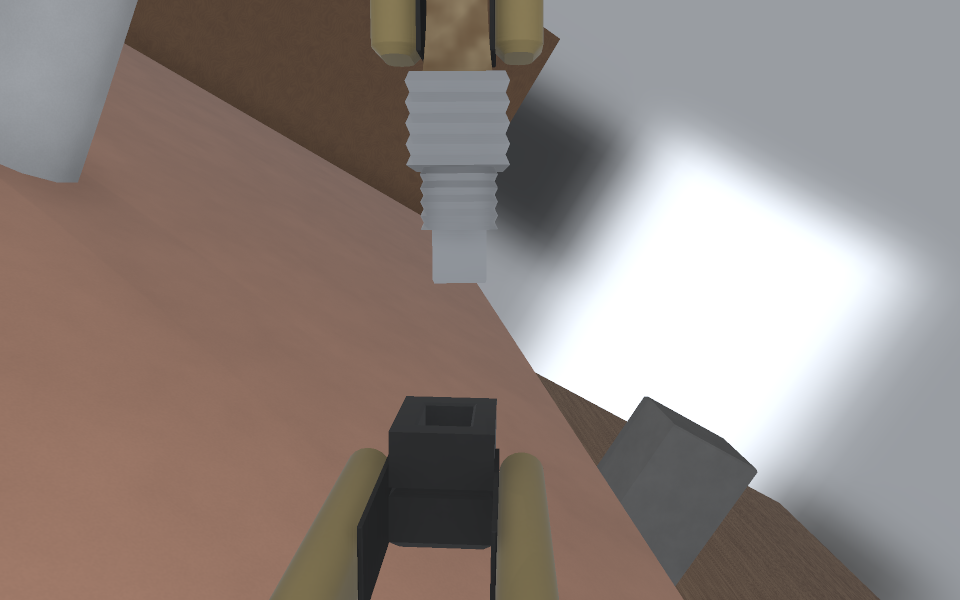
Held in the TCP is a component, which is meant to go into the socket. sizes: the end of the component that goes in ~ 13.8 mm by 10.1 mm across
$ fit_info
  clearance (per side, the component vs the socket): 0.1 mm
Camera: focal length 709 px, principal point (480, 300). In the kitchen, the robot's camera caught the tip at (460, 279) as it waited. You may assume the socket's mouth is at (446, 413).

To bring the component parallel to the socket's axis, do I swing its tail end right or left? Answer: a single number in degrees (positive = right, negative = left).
1
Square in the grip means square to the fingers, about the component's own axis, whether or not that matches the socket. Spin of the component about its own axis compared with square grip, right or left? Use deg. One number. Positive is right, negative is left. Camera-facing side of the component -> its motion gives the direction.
3
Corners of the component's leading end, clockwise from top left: (437, 276), (483, 276), (485, 282), (434, 283)
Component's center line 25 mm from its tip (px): (458, 150)
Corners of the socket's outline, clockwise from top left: (425, 403), (473, 404), (470, 425), (417, 424)
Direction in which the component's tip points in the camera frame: [0.01, 0.99, 0.13]
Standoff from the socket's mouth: 27.7 mm
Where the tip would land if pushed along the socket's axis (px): (458, 414)
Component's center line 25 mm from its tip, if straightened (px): (461, 150)
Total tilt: 2°
